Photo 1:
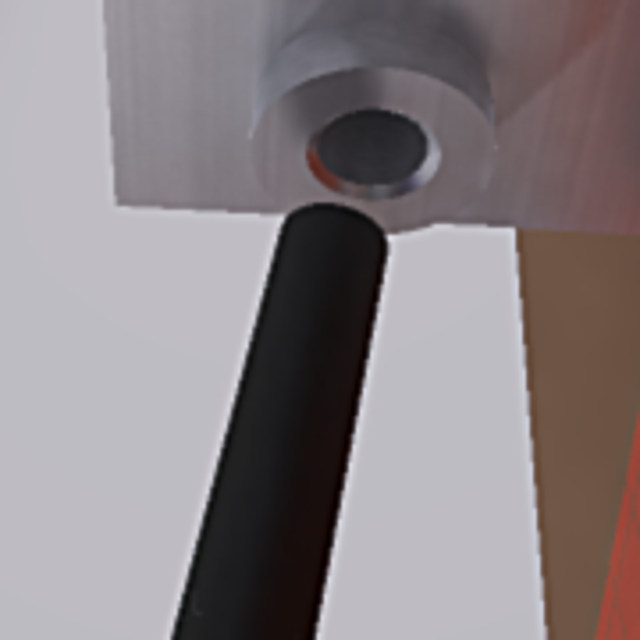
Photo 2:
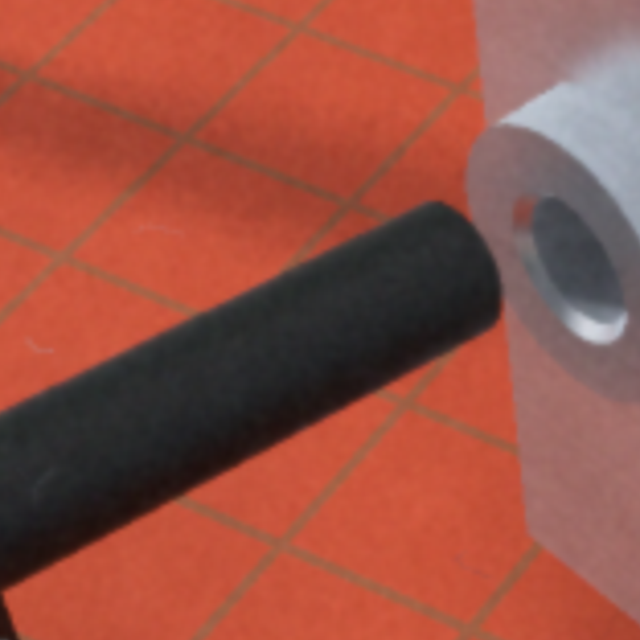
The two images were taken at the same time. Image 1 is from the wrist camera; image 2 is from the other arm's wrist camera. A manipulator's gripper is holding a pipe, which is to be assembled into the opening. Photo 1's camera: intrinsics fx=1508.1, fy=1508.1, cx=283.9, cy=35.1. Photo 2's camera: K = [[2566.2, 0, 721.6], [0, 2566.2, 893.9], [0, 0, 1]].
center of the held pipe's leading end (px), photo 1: [334, 242]
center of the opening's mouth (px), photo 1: [372, 156]
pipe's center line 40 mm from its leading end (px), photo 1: [246, 627]
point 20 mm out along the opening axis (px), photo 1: [373, 320]
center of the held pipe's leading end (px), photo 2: [455, 268]
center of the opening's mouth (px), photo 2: [568, 268]
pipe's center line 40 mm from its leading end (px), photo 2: [25, 489]
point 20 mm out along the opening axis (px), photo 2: [373, 395]
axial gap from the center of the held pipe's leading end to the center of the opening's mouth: 8.7 mm
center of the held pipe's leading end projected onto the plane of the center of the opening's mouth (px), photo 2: [539, 214]
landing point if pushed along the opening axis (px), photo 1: [335, 174]
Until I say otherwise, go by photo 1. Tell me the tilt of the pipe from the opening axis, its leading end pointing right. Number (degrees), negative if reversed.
8.6
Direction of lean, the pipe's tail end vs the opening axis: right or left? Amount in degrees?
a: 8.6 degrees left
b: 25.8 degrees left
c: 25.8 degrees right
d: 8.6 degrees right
a
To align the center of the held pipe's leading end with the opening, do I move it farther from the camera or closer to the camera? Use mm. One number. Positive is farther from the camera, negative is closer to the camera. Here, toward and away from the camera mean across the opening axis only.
-2.9
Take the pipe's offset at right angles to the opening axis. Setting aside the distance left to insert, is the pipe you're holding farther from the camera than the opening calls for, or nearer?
Farther
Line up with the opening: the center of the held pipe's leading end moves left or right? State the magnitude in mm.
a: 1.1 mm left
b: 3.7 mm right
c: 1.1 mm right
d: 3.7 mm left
b
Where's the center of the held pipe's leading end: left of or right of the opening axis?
left
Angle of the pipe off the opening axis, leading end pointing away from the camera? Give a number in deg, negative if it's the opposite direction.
2.6
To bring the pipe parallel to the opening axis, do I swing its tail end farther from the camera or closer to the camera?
farther
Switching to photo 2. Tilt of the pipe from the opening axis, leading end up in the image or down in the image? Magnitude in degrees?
down, 4.2 degrees
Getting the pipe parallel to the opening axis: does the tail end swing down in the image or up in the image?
down
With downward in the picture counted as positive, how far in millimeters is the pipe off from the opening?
-4.6 mm
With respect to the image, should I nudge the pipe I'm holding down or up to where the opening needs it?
down
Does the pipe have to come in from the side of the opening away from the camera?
No
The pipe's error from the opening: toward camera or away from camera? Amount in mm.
Toward camera, 0.6 mm.
